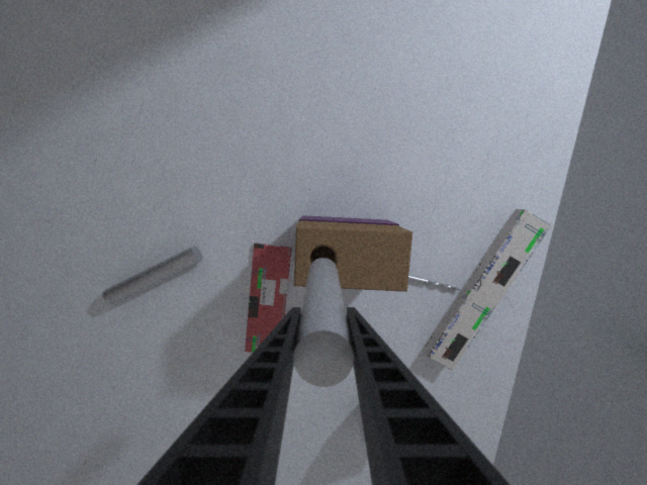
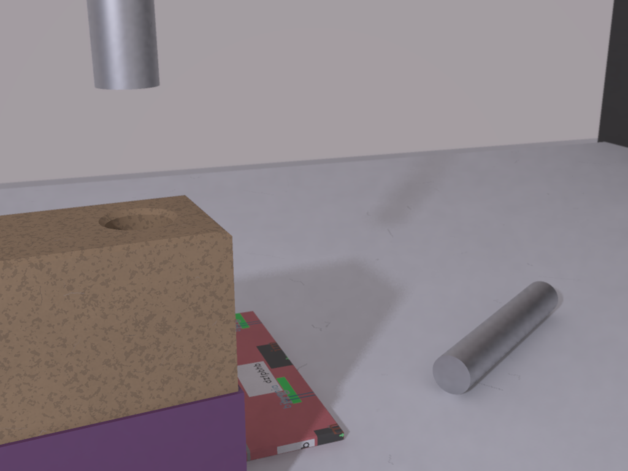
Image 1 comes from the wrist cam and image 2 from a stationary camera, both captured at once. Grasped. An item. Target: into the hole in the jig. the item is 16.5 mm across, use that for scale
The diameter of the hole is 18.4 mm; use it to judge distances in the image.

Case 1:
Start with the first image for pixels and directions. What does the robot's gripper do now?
It's lined up and straight, so push it straight in.
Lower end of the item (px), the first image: (323, 271)
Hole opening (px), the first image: (322, 259)
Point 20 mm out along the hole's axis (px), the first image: (322, 265)
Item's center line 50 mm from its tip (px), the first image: (323, 300)
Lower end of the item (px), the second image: (127, 85)
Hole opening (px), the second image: (138, 218)
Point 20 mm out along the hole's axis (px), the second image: (133, 146)
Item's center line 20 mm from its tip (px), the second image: (121, 5)
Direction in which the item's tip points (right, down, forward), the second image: [0.00, 0.95, 0.31]
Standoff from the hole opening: 36 mm
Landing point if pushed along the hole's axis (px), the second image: (138, 218)
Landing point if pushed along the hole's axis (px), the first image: (323, 259)
